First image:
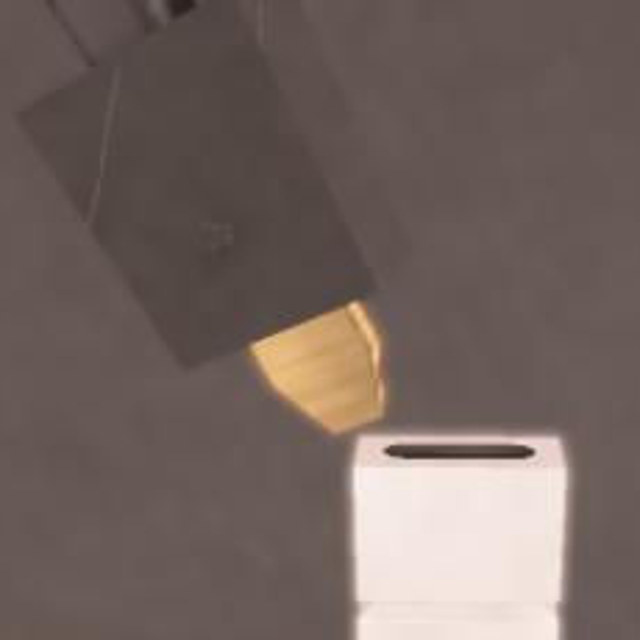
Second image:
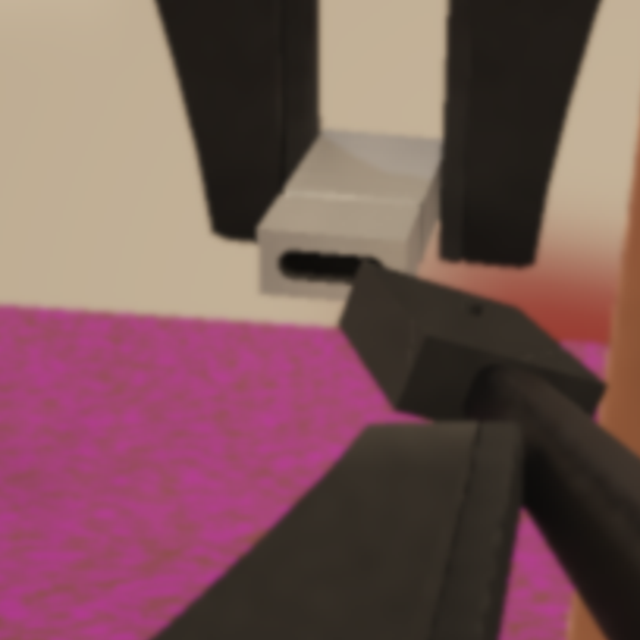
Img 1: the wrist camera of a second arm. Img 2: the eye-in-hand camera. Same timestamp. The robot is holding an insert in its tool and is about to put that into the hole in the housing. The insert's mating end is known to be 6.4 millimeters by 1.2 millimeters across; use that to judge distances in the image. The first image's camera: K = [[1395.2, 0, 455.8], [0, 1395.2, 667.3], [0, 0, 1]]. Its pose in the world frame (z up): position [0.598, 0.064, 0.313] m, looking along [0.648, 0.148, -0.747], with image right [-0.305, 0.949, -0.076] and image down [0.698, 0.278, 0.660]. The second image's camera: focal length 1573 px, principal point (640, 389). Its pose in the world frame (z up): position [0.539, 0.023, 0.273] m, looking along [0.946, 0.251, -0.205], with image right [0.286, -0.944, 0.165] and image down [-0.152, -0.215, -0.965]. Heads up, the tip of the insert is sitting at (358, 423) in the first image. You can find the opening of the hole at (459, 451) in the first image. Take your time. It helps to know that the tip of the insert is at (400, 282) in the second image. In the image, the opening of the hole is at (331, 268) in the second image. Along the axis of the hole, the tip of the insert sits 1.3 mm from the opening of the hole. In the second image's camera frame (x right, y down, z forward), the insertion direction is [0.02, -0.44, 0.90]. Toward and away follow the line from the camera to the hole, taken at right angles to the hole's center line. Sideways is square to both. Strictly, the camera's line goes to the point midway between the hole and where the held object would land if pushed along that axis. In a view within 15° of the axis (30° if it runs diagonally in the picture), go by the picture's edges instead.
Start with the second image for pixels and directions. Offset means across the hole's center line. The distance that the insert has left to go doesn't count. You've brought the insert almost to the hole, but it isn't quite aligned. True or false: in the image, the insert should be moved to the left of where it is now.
True

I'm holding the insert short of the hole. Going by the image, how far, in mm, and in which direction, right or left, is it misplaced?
5 mm, right

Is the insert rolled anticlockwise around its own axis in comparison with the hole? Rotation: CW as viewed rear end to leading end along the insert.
no

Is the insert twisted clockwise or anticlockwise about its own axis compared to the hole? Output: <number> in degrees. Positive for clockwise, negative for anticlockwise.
22

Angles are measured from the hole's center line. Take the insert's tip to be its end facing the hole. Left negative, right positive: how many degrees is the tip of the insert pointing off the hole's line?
-24°
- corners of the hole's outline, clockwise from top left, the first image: (391, 445), (527, 446), (528, 457), (390, 456)
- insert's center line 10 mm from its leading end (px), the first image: (251, 230)
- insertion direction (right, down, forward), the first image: [-0.01, 0.89, 0.46]
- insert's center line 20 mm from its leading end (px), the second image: (513, 407)
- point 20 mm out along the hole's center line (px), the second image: (263, 400)
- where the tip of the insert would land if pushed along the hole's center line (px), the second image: (403, 275)
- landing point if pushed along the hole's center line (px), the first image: (359, 449)
